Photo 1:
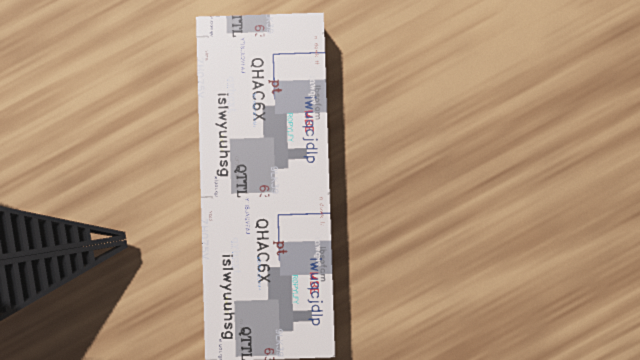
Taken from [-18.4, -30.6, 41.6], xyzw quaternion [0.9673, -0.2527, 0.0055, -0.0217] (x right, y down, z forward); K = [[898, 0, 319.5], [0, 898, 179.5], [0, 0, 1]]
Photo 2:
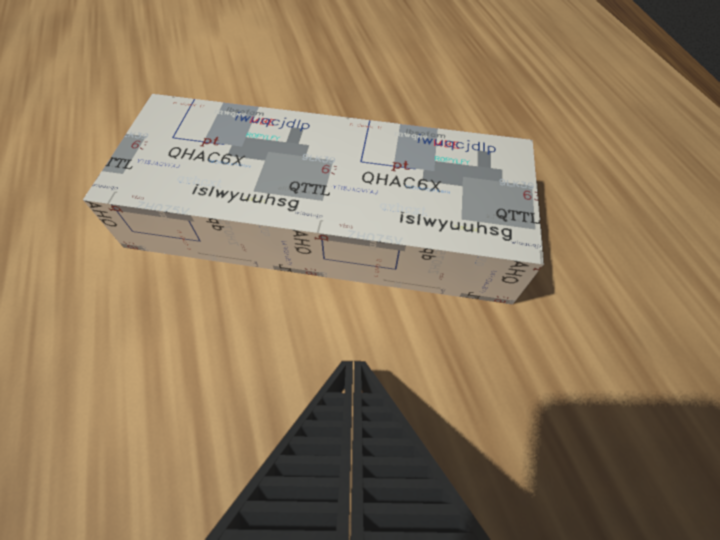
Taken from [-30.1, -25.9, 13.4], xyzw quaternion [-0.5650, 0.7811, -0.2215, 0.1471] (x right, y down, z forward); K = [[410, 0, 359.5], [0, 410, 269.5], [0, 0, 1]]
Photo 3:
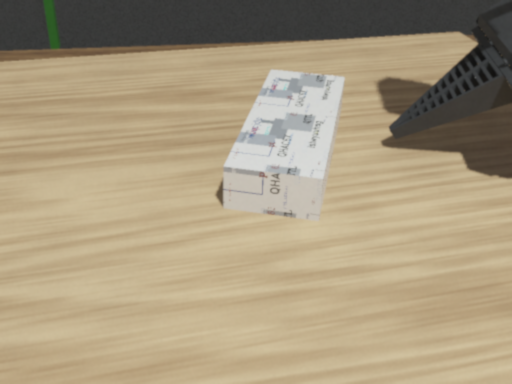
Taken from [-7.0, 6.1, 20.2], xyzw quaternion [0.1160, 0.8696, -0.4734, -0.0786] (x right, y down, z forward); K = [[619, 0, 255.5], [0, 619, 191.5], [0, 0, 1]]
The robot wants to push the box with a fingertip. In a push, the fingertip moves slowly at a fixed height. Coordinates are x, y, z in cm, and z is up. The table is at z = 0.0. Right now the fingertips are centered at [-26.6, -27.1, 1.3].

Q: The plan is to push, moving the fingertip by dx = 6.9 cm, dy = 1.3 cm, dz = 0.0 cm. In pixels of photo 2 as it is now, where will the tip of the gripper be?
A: [263, 210]

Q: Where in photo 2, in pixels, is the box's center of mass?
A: [324, 194]

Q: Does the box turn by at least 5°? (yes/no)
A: yes
